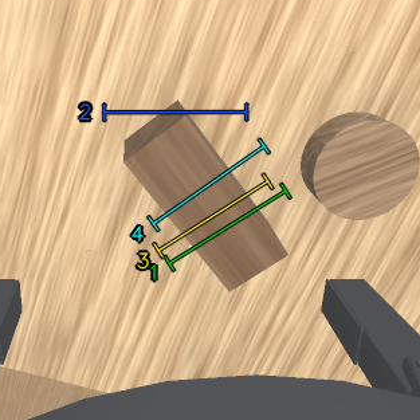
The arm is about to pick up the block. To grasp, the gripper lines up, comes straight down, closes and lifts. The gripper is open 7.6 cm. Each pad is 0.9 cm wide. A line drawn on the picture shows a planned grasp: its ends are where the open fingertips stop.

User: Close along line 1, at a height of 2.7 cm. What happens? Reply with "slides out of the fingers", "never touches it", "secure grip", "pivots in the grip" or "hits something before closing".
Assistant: secure grip
